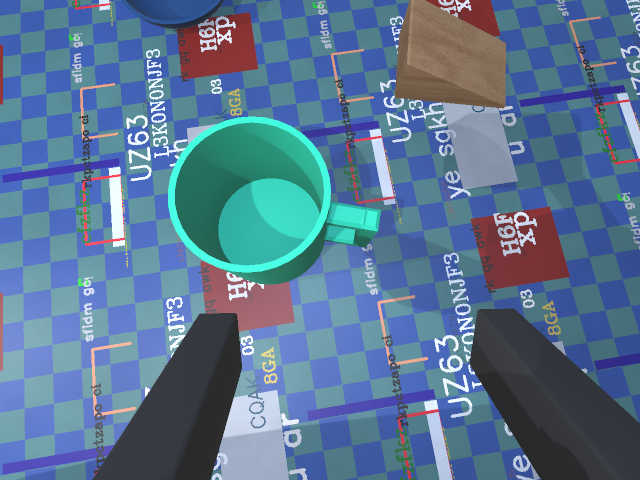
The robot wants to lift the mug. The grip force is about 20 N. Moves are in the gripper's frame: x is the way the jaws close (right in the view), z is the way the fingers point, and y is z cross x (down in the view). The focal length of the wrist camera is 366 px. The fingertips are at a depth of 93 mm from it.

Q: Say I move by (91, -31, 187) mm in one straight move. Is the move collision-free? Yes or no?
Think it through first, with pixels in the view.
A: Path of the gripper's tip: (356, 340) to (457, 145)
Height above the table: 168 mm to 21 mm
Nothing is in the way.
Answer: Yes

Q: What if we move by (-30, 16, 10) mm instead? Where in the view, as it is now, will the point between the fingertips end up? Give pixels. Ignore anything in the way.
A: (248, 367)
